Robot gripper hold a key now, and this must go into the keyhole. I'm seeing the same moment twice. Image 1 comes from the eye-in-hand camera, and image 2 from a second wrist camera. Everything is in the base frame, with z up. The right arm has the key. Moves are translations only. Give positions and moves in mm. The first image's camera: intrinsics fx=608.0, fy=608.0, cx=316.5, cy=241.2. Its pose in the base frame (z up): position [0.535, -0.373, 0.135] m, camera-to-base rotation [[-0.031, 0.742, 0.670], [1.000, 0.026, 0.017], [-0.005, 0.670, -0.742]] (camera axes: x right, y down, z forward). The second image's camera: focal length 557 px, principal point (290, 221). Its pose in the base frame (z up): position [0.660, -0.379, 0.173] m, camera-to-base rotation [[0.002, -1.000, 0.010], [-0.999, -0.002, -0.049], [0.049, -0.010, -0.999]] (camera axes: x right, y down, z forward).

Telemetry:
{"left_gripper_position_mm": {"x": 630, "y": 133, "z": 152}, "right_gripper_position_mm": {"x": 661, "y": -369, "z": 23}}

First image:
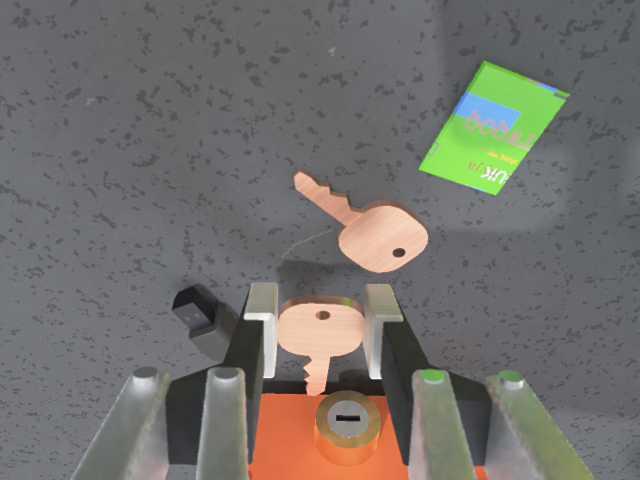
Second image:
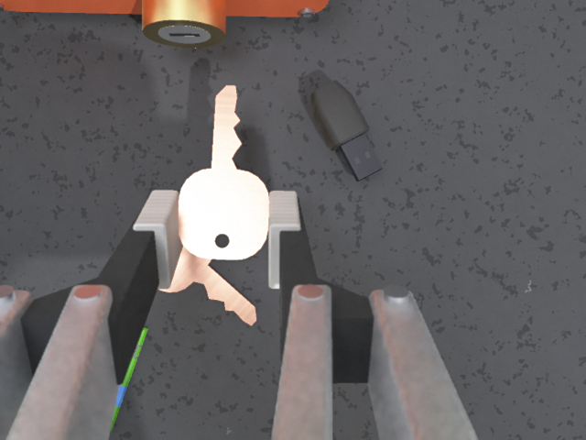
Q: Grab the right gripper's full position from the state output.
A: {"x": 661, "y": -369, "z": 23}
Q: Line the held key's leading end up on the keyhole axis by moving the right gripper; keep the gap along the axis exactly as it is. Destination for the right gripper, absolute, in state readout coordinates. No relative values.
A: {"x": 661, "y": -357, "z": 23}
